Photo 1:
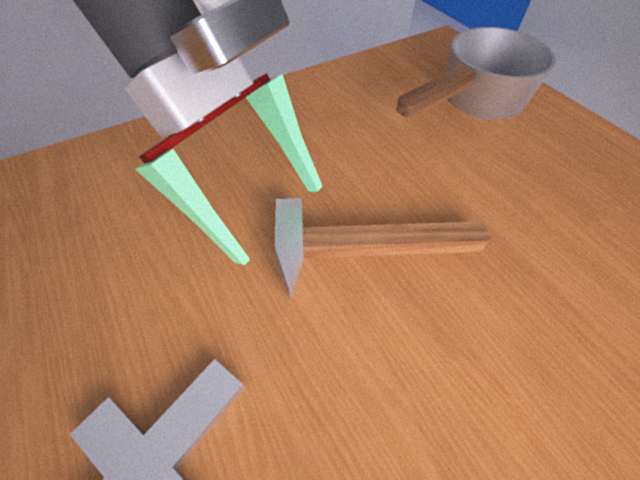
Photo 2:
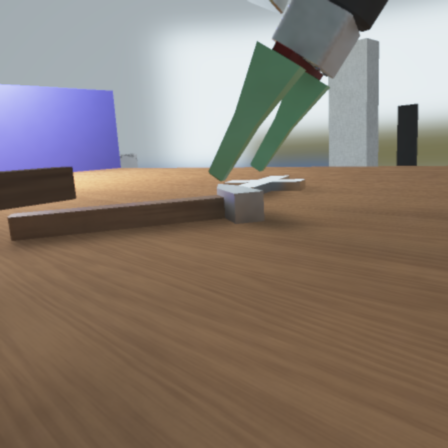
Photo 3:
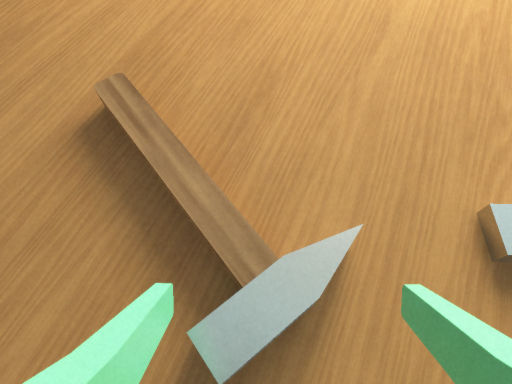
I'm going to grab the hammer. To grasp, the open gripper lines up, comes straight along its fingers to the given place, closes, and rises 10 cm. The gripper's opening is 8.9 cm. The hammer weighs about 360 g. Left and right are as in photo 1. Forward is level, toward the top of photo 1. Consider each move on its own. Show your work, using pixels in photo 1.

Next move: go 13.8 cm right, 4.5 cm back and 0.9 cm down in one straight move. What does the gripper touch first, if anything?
Path of the gripper's tip: (282, 223) to (455, 276)
Height above the table: 3.7 cm to 2.8 cm
Nothing is in the way.
Answer: Nothing

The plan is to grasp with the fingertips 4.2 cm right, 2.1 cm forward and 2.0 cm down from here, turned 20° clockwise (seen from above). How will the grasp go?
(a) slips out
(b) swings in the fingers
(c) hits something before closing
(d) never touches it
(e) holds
Open fingertips: (289, 241) and (368, 198)
Their height above the table: 1.7 cm
Way in: a finger hits the hammer at (282, 228).
Answer: c

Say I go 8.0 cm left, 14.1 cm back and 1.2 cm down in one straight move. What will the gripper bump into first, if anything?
Path of the gripper's tip: (282, 223) to (143, 408)
Height above the table: 3.7 cm to 2.5 cm
Nothing is in the way.
Answer: Nothing
